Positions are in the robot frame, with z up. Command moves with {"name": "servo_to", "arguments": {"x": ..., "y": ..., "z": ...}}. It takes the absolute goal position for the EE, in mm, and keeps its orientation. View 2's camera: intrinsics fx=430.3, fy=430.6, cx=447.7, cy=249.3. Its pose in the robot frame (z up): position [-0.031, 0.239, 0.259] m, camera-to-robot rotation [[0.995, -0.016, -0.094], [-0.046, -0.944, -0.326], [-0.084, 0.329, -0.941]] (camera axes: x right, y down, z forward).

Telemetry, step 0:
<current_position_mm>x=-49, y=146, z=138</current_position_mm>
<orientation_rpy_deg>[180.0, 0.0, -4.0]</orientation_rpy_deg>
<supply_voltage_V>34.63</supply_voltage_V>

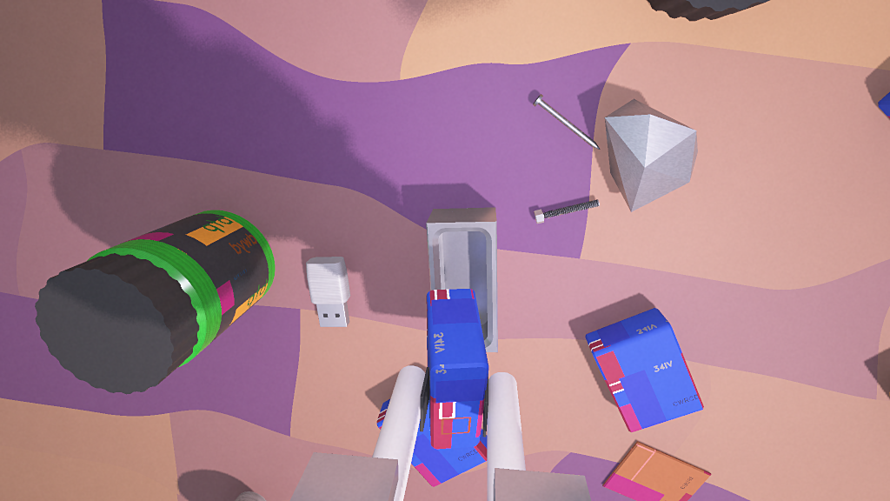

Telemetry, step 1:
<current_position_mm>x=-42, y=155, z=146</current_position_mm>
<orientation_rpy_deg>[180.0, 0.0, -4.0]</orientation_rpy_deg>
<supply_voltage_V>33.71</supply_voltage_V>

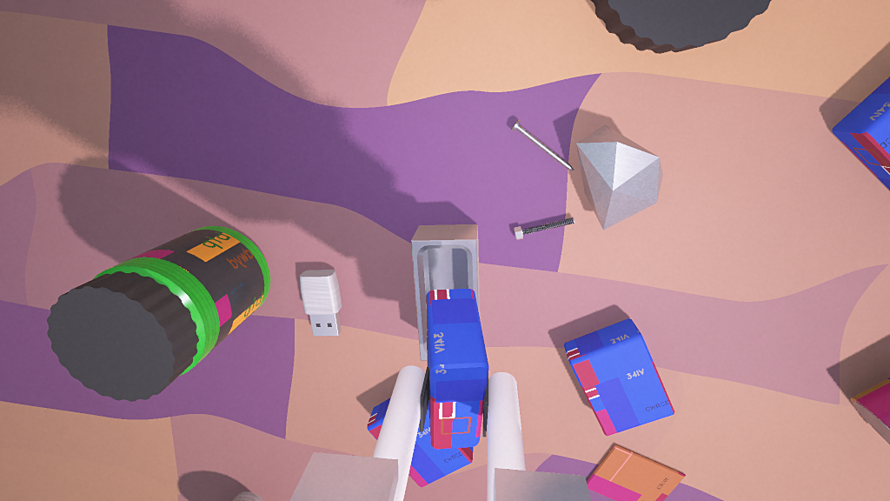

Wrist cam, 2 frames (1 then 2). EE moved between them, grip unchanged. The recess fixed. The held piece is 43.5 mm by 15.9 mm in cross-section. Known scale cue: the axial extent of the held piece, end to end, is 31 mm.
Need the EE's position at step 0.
x=-49, y=146, z=138

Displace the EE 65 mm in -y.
{"name": "servo_to", "arguments": {"x": -42, "y": 90, "z": 146}}
